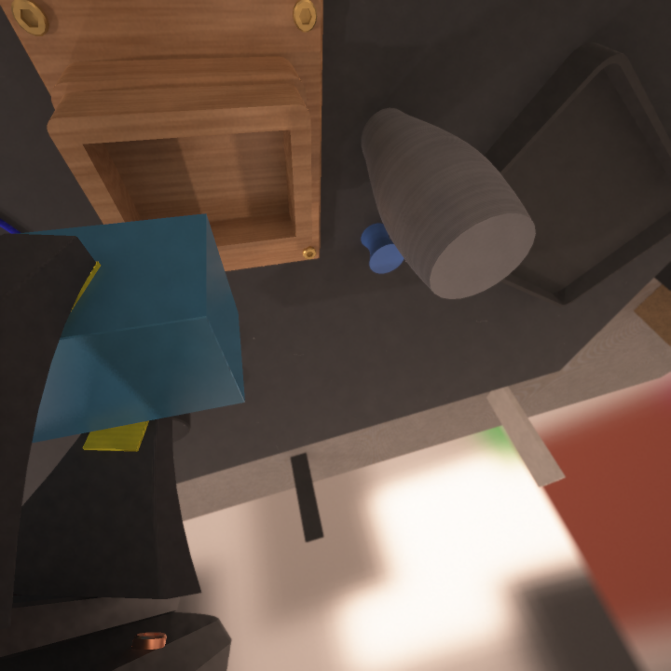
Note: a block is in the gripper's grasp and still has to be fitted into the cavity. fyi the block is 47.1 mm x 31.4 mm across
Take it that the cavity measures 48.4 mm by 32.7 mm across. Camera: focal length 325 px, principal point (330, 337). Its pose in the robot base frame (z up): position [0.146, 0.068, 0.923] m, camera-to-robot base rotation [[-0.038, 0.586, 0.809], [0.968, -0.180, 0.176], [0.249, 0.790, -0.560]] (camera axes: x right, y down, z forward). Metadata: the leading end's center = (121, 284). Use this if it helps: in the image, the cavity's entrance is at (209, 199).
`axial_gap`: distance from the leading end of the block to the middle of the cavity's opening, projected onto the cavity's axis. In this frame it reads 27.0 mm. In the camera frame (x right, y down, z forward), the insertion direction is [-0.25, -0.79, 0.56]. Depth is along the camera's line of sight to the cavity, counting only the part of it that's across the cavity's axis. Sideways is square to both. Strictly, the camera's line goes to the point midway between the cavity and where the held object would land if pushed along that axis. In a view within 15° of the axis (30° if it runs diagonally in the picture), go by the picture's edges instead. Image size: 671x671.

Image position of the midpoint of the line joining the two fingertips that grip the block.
(115, 320)

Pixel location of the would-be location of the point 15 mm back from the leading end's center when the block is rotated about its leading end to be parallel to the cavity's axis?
(113, 334)

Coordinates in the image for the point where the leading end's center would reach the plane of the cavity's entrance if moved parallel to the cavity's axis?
(132, 216)

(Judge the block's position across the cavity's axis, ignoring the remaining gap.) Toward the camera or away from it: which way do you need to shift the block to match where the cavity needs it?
Toward

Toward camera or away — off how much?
10.4 mm away from the camera.

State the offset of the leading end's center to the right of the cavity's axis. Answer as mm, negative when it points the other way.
-19.2

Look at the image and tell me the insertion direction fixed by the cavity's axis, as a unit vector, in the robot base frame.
[0.00, 0.00, -1.00]

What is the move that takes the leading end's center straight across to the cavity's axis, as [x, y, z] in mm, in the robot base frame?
[-2.9, 21.7, 0.0]

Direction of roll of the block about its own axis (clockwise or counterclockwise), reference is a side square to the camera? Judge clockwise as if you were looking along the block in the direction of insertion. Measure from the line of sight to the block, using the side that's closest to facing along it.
counterclockwise

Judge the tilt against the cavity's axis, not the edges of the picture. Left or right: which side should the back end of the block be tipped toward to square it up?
Right

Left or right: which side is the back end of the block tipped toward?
Left

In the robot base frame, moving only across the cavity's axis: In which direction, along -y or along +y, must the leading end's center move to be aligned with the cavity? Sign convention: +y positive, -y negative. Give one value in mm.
21.7

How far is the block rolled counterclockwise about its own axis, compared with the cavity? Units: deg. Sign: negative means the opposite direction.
1

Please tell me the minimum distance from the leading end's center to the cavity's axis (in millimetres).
21.9
